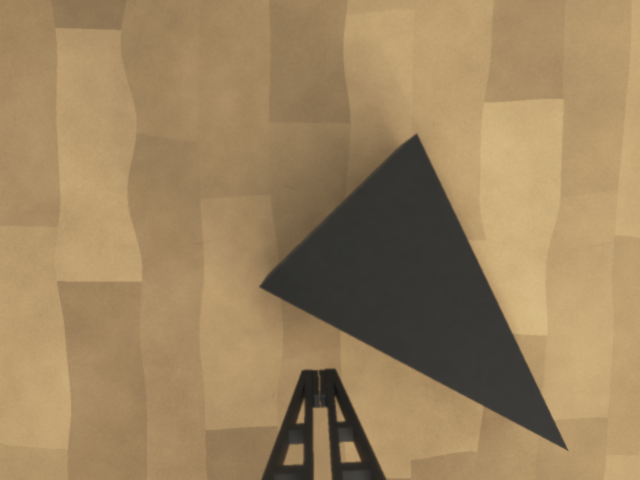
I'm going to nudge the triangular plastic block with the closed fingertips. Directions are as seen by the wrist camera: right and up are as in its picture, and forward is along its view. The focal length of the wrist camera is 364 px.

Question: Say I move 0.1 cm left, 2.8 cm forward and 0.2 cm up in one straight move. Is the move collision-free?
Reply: No
